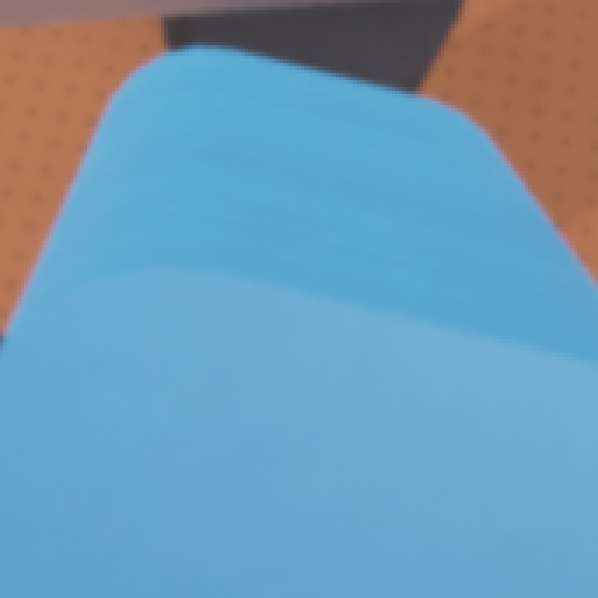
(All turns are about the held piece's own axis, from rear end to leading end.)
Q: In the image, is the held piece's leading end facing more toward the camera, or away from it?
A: Away
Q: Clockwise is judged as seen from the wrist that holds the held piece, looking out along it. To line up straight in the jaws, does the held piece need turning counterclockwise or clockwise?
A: Counterclockwise
